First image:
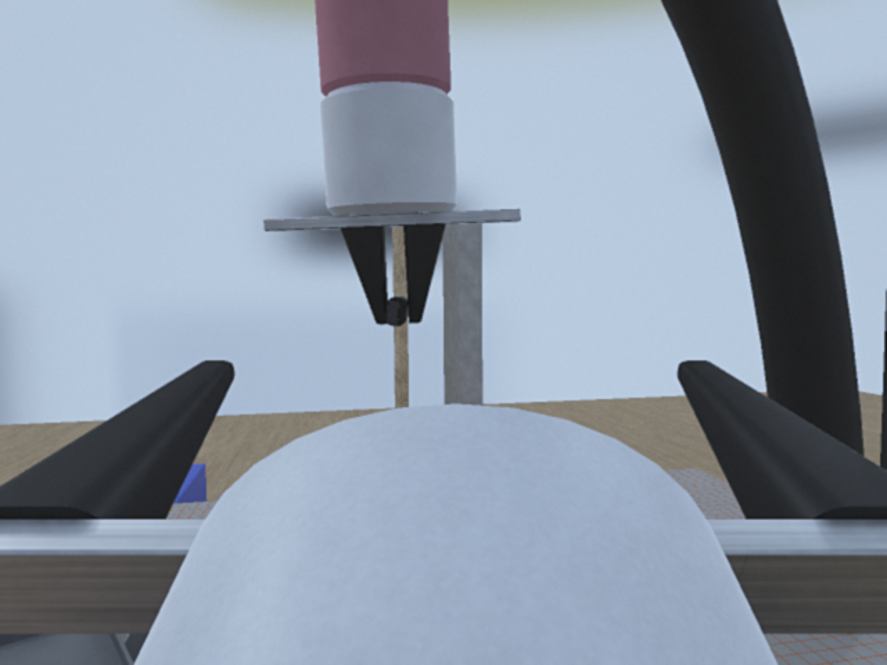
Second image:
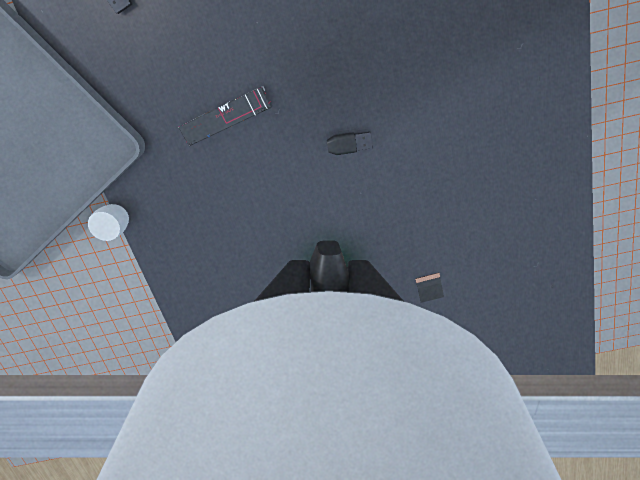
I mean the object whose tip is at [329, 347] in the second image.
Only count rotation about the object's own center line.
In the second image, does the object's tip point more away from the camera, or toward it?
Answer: away
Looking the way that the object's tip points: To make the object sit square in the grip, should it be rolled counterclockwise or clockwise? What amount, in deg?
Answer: clockwise, 7.9°
